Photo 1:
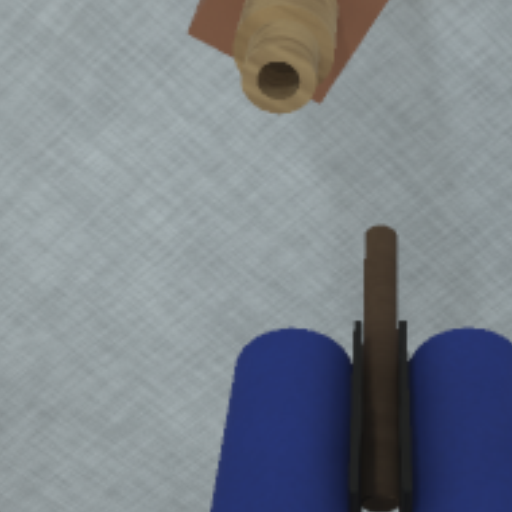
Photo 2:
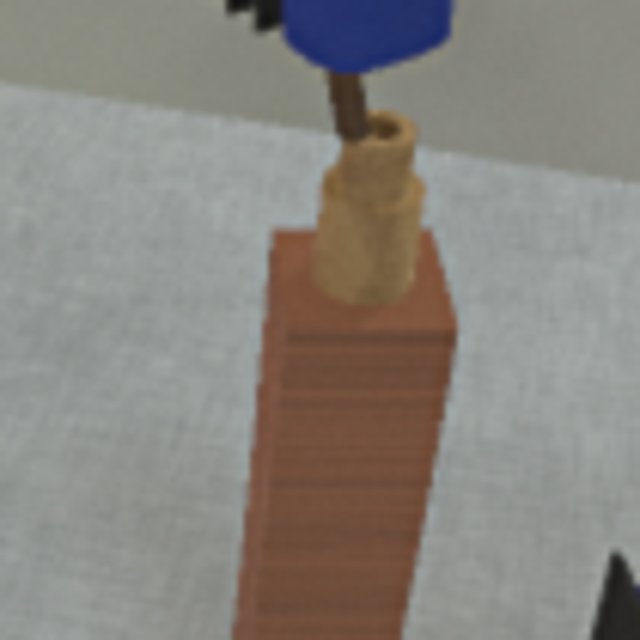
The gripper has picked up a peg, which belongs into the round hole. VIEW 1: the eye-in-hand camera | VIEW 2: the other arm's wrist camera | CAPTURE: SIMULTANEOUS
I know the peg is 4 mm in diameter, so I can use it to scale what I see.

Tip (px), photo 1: [380, 234]
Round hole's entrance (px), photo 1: [278, 80]
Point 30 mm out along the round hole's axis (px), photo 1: [254, 212]
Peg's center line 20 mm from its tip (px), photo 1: [380, 375]
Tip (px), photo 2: [353, 132]
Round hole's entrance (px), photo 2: [380, 127]
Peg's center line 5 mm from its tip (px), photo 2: [348, 98]
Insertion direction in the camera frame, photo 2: [0.02, 0.84, 0.54]
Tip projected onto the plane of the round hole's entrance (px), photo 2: [345, 212]
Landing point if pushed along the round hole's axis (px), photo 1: [380, 187]

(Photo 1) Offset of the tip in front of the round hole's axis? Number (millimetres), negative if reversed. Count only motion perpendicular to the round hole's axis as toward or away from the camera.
-14.8

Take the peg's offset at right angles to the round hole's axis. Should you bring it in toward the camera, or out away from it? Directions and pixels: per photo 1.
In toward the camera

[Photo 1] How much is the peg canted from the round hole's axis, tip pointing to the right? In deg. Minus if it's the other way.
-1

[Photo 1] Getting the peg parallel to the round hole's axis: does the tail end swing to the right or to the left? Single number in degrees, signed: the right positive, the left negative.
-1

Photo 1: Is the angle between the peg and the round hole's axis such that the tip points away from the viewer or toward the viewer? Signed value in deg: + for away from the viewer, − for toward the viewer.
-16

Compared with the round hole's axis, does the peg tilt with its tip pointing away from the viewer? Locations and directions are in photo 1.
No

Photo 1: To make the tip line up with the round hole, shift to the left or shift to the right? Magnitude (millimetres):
14.4 mm left

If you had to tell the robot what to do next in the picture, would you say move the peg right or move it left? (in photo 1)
I'd say move it left.

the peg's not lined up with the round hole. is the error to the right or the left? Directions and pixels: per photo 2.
to the left

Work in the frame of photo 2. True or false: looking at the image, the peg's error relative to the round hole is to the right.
False

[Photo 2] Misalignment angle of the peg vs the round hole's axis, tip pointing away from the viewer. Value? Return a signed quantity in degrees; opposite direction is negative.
11

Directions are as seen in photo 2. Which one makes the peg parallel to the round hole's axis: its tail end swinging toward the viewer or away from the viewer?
Away
